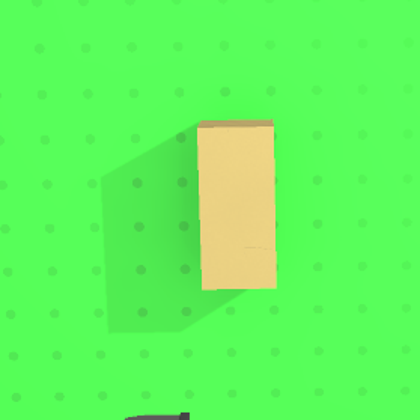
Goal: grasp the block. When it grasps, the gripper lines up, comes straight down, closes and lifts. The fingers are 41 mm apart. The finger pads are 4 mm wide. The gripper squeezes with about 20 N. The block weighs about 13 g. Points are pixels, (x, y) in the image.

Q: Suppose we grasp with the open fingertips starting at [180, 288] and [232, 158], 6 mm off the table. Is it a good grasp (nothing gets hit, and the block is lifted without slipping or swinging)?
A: No
